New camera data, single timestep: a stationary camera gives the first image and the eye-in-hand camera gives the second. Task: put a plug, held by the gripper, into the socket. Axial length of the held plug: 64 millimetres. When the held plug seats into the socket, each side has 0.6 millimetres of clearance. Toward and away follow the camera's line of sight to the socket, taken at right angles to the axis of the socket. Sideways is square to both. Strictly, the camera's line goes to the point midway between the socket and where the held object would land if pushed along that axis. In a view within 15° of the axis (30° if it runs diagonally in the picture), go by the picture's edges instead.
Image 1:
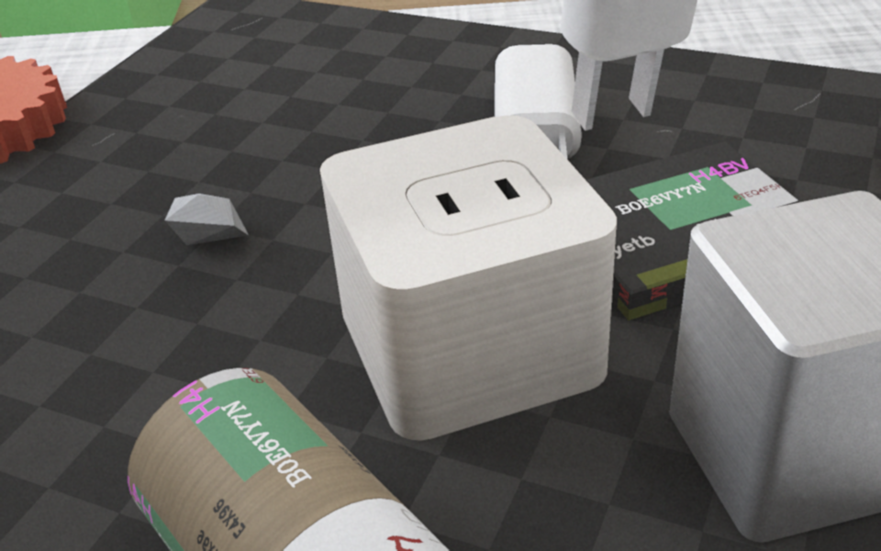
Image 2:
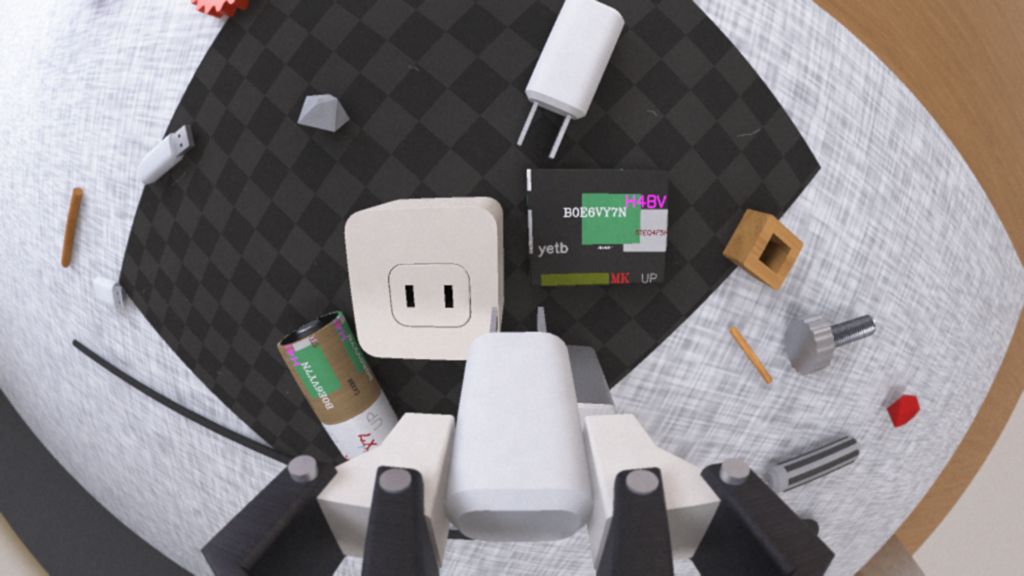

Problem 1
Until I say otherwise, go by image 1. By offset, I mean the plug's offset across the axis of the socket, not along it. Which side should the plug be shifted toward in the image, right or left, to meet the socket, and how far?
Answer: Left, 26.1 mm
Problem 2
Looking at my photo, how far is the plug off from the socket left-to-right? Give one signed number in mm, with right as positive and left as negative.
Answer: +26.1 mm
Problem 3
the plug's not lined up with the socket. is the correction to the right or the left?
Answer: to the left
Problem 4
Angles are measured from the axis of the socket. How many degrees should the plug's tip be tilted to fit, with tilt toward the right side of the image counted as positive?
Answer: 5°
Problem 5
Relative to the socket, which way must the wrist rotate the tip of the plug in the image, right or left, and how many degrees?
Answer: Right, 5 degrees
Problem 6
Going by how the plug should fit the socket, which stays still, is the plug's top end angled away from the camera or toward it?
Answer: The top end is angled 9 degrees toward the camera.
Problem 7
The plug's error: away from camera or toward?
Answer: Away from the camera.
